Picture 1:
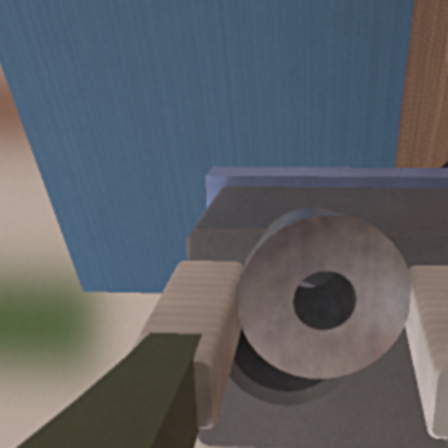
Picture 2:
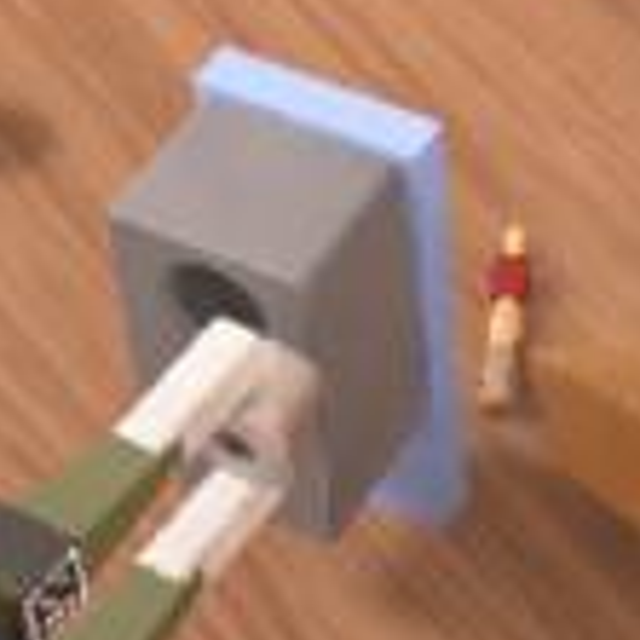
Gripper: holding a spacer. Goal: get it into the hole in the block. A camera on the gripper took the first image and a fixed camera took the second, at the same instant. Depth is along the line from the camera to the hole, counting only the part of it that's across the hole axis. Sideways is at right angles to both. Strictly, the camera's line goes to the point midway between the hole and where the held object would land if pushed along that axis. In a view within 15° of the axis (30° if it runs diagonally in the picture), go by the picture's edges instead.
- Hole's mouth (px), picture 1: (285, 344)
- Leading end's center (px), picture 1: (310, 261)
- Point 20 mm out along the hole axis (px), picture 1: (278, 395)
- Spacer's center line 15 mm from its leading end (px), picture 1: (321, 291)
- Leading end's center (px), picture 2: (285, 371)
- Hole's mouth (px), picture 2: (215, 313)
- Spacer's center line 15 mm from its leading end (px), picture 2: (245, 429)
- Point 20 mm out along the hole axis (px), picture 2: (160, 380)
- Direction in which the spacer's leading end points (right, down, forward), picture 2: [0.48, -0.72, 0.50]
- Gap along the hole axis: 0.35 cm
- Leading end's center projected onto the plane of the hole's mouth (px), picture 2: (294, 359)
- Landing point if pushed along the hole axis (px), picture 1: (310, 255)

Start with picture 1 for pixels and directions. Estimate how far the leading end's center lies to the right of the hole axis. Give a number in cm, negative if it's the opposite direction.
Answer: 0.27

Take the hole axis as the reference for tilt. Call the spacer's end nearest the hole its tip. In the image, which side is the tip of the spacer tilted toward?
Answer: Left

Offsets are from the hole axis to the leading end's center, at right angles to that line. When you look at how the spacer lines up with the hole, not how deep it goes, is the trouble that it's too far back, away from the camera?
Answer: No

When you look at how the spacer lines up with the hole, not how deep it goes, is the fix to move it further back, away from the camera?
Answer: Yes
